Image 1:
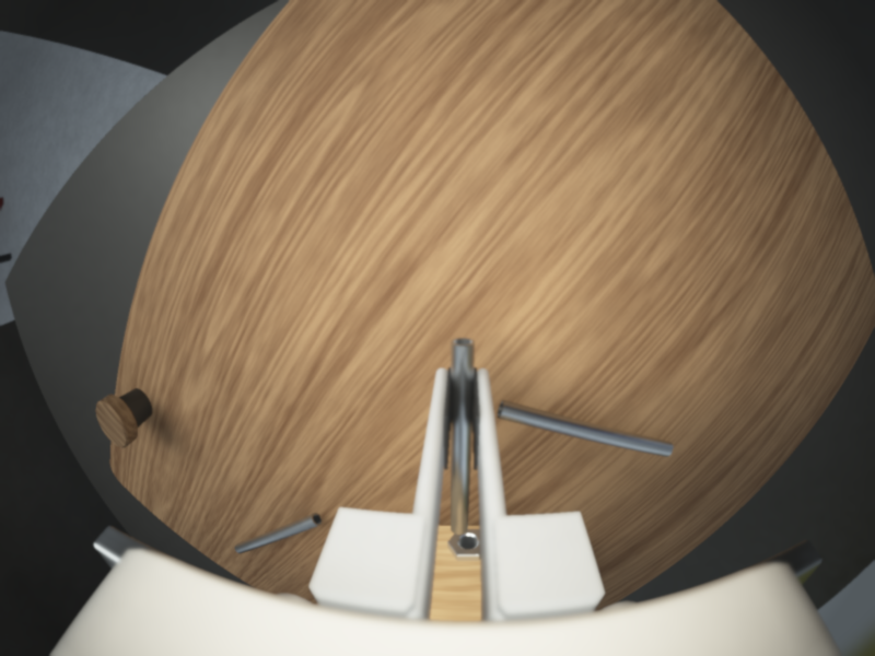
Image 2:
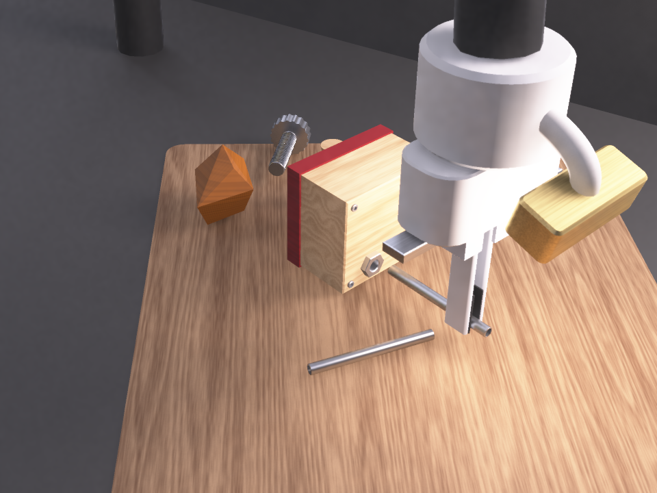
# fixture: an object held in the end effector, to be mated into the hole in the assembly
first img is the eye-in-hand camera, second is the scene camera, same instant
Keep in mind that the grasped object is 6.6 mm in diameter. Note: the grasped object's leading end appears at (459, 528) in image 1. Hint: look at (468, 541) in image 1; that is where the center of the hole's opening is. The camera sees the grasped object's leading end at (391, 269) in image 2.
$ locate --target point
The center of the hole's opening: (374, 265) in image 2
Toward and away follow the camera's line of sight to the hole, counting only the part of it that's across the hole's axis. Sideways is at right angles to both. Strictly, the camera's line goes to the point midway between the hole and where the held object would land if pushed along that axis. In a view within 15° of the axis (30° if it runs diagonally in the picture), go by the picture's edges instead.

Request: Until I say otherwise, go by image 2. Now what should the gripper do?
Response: Shift the object 0.0036 m toward the bottom of the picture and 0.0014 m nearer to the camera. Then push it straight in.
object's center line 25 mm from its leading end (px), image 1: (460, 482)
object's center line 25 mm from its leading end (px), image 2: (421, 289)
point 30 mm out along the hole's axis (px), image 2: (410, 289)
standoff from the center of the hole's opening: 0.0106 m
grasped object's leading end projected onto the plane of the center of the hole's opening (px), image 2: (379, 261)
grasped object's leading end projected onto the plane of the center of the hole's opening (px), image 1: (459, 544)
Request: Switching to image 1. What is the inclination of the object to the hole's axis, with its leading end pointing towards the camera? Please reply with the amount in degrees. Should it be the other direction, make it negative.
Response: -0.8
